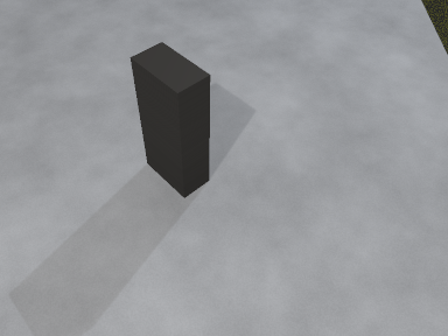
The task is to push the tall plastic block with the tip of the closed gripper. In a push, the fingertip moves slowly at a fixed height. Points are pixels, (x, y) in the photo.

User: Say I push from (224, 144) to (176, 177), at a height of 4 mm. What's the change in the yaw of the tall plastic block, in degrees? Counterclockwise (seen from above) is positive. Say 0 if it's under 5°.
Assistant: -52
